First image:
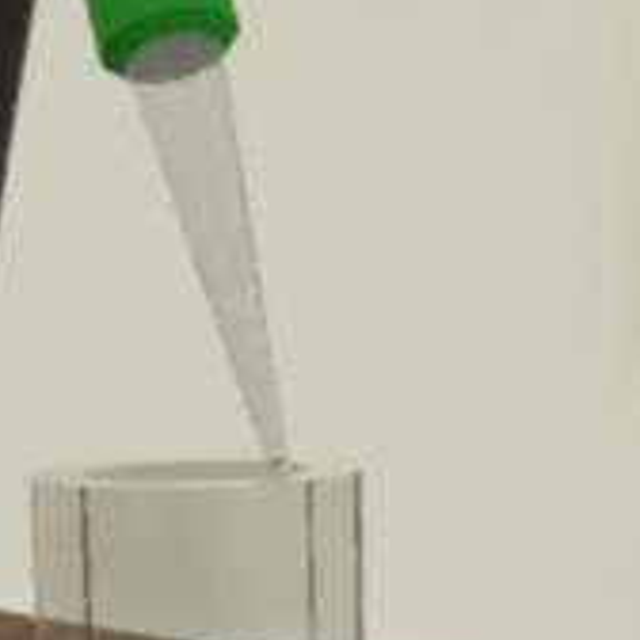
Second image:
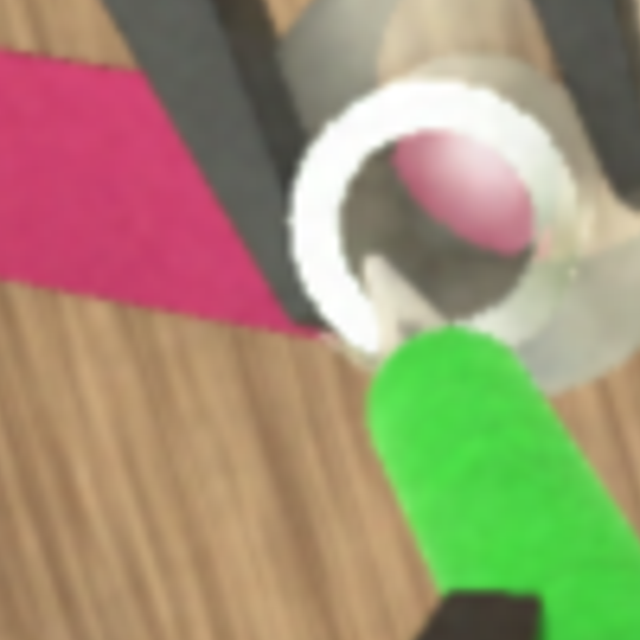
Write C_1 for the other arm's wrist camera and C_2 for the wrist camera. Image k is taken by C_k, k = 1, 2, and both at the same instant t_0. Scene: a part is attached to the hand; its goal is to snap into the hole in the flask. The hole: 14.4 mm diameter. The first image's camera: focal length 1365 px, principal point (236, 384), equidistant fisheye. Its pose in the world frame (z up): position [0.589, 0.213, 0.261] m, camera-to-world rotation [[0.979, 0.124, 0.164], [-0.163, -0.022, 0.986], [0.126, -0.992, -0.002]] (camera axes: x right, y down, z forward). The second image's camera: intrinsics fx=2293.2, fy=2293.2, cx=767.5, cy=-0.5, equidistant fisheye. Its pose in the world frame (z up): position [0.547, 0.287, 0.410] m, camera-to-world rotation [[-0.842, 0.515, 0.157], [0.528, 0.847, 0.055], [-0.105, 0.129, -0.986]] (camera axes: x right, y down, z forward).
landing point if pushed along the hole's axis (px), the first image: (277, 467)
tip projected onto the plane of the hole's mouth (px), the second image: (374, 263)
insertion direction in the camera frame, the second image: [-0.03, -0.05, 1.00]
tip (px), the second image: (373, 264)
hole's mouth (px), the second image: (435, 227)
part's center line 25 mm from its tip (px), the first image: (185, 105)
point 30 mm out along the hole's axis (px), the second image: (375, 302)
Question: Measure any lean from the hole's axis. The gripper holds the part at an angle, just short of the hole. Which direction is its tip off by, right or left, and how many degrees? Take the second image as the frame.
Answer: Left, 17 degrees
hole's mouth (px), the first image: (195, 470)
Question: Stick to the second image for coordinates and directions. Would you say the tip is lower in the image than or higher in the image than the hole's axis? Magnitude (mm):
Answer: lower, 2.7 mm
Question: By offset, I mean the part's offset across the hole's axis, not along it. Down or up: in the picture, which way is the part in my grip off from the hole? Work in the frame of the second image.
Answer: down
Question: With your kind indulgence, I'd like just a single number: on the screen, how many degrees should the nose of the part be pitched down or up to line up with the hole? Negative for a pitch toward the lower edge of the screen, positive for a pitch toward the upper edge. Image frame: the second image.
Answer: -7°
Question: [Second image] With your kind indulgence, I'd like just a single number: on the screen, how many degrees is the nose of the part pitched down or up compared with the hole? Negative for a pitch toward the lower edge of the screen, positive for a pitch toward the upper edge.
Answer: +7°
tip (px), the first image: (277, 461)
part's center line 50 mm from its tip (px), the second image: (522, 539)
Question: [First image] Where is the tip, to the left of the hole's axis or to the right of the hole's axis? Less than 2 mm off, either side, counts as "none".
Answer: right
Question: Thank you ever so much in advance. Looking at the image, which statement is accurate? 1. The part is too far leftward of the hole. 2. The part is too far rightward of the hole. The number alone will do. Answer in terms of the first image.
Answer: 2
